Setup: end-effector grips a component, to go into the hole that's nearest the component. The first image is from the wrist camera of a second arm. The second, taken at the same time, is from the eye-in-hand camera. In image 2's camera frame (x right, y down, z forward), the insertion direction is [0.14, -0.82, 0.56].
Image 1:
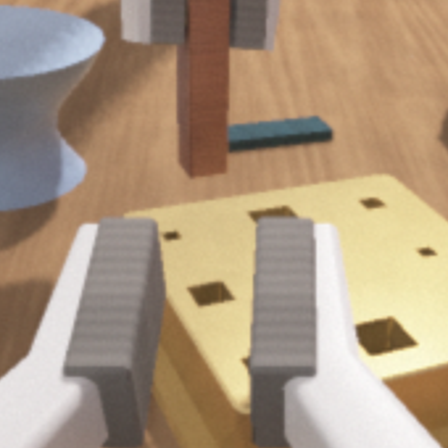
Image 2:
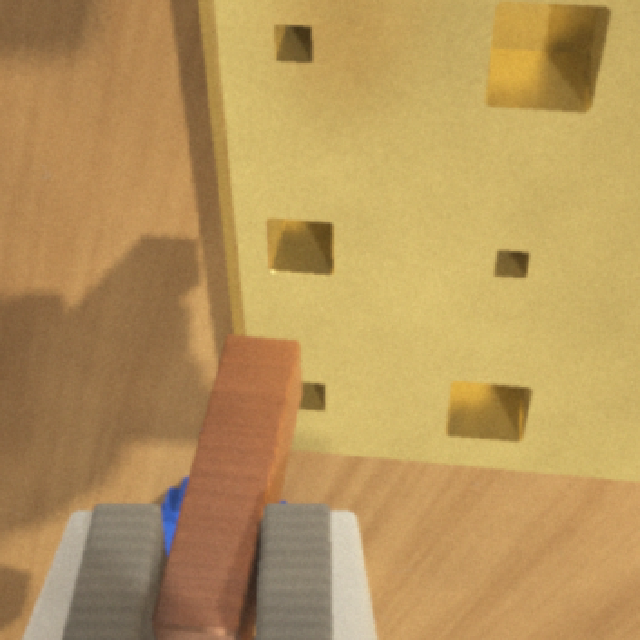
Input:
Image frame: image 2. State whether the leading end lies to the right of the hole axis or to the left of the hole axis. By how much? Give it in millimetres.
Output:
1.3 mm left

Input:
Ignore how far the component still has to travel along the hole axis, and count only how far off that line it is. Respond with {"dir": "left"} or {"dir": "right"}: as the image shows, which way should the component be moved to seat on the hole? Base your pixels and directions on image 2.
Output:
{"dir": "right"}

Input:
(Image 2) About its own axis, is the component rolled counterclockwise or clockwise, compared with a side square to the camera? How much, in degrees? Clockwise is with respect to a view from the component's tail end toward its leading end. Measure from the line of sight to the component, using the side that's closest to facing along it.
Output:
13° counterclockwise

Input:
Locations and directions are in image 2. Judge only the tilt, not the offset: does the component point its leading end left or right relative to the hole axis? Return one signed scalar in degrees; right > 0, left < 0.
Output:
0

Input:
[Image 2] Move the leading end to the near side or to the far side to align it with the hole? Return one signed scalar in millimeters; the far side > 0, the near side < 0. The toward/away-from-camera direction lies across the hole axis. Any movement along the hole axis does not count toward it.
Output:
6.9
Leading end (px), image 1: [202, 169]
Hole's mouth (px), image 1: [210, 293]
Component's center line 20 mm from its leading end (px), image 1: [202, 94]
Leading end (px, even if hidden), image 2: [265, 362]
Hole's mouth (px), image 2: [300, 248]
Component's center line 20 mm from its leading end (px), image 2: [240, 471]
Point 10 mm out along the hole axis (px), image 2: [291, 289]
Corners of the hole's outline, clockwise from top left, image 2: [267, 218], [332, 223], [333, 276], [270, 271]
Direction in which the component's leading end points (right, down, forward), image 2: [0.14, -0.82, 0.56]
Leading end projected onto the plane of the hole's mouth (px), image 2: [300, 211]
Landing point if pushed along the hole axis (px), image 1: [202, 280]

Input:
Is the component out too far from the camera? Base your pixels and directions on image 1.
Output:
Yes

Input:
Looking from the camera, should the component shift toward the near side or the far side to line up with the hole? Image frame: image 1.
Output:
Near side
